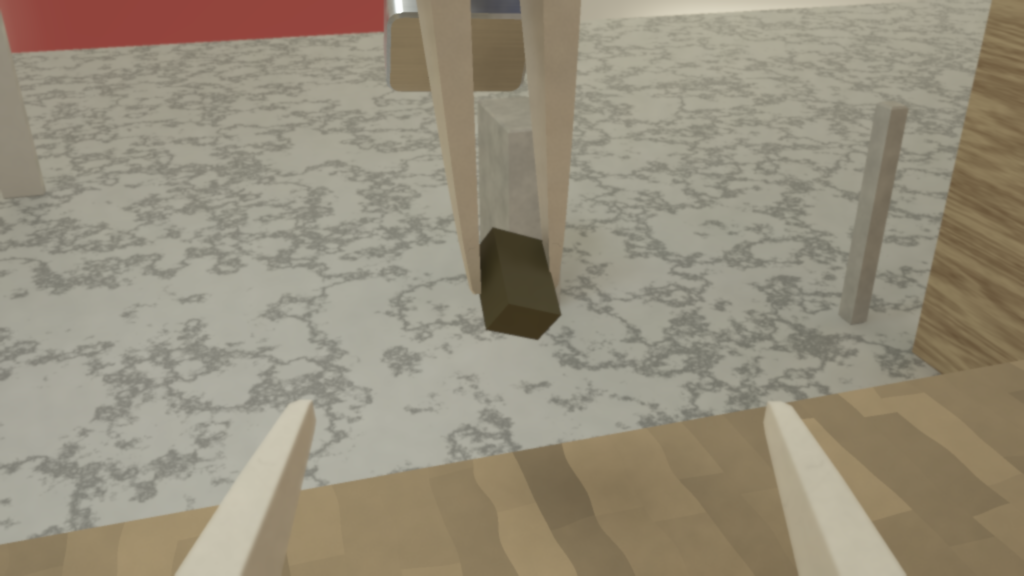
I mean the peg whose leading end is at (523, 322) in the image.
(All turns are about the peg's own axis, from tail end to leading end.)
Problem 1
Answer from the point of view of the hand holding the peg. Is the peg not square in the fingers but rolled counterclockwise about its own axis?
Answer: Yes

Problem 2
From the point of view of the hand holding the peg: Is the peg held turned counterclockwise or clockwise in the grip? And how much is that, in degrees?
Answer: 24° counterclockwise

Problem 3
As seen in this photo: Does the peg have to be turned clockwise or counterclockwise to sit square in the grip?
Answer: Counterclockwise
